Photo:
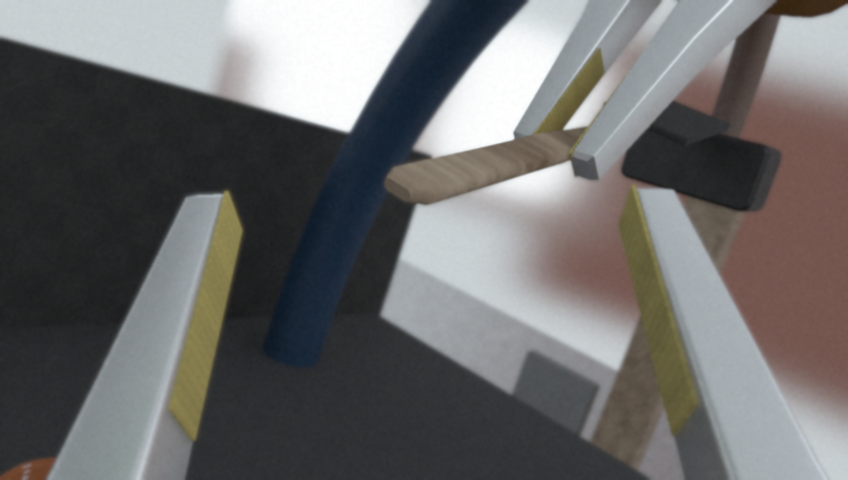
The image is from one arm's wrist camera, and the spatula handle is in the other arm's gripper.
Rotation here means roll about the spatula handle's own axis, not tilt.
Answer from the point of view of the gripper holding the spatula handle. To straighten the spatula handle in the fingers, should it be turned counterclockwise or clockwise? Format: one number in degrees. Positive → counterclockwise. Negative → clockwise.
-9
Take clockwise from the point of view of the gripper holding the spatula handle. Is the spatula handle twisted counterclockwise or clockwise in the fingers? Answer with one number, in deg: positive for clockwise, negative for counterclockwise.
-9
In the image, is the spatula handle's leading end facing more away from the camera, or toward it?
toward
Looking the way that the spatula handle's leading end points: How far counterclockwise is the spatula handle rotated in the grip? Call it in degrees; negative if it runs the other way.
9
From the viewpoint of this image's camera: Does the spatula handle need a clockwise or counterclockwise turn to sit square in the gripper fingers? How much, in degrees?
9 deg counterclockwise
